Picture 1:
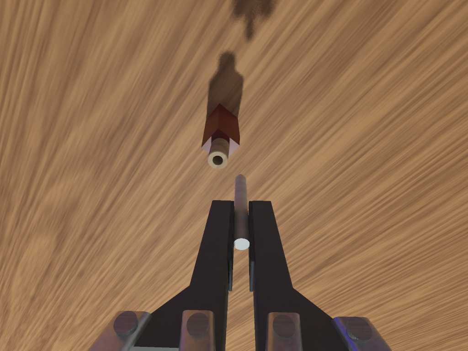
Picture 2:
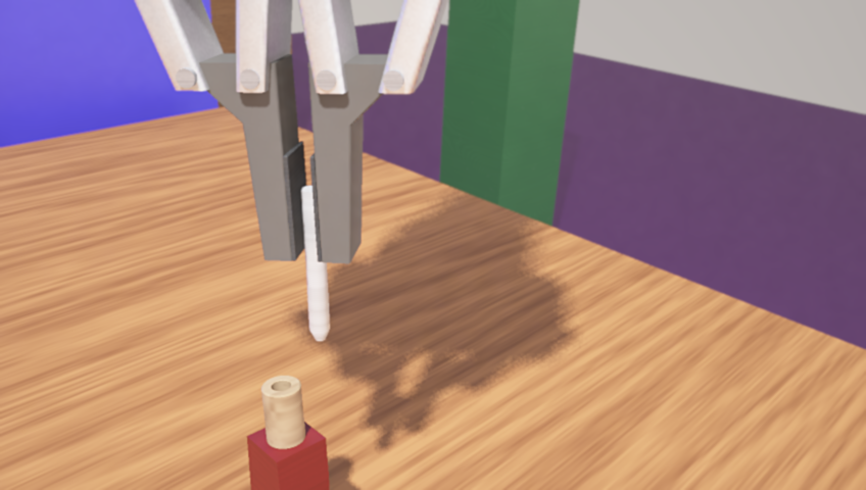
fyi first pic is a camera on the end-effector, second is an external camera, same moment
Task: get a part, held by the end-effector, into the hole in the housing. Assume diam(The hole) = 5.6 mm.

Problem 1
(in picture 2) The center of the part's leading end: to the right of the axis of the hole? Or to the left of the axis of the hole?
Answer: Right

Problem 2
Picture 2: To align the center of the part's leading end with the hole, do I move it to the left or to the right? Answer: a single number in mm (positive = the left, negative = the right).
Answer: 11.8

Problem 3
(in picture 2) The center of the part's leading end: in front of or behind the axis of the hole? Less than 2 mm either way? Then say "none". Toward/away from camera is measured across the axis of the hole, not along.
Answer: In front
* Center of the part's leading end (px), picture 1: (240, 176)
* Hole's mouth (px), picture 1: (217, 160)
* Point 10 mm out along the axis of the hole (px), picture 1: (215, 169)
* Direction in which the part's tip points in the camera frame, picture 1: [0.02, -0.52, 0.86]
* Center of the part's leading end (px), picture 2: (320, 338)
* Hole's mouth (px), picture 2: (281, 385)
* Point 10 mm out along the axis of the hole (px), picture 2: (278, 354)
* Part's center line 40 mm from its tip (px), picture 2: (312, 199)
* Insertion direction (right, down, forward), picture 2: [0.01, 0.92, 0.38]
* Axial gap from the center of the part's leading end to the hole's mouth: 15.8 mm
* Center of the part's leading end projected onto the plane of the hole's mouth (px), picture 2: (324, 388)
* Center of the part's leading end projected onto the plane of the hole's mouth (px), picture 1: (240, 160)
